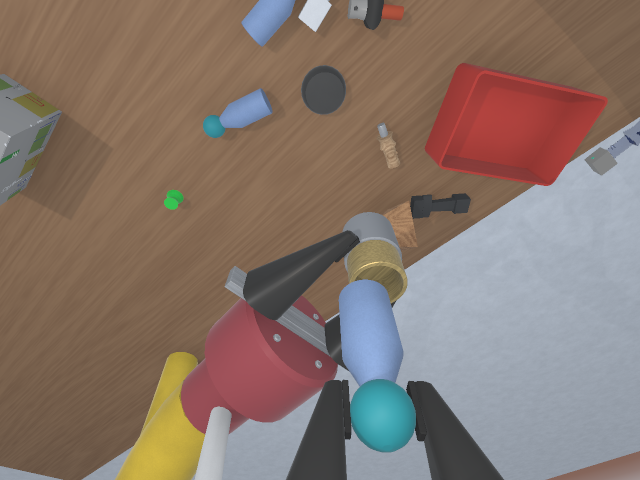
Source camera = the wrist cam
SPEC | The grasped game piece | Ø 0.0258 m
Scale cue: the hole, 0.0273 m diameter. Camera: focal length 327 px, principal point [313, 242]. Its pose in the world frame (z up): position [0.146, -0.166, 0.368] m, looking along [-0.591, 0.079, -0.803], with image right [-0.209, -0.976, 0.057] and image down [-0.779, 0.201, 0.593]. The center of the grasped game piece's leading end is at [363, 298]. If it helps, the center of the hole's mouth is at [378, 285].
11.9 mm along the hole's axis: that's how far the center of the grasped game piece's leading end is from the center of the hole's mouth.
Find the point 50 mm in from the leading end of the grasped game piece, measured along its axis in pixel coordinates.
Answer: [377, 383]
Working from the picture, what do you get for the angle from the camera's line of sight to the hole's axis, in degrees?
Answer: 41 deg
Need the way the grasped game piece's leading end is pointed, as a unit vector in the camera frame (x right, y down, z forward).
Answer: [0.03, -0.51, 0.86]
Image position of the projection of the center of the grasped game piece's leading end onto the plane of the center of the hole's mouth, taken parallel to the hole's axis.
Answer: [361, 284]
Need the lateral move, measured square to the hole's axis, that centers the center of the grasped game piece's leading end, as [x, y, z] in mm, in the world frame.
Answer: [-2.7, -9.1, 0.9]
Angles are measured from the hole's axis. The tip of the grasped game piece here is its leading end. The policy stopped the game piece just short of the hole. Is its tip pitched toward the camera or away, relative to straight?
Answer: Its tip is pitched away from the camera.
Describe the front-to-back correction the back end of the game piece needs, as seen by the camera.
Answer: Leaning away from the camera
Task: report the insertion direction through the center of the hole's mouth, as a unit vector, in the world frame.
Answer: [-0.08, -0.07, -0.99]
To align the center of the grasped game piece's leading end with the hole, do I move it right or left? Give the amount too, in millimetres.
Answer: Right, 9.0 mm
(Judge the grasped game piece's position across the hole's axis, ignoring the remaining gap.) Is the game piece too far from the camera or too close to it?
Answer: Too close to the camera, by 2.9 mm.
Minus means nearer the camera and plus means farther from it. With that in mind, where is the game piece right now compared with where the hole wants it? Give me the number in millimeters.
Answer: -2.9 mm
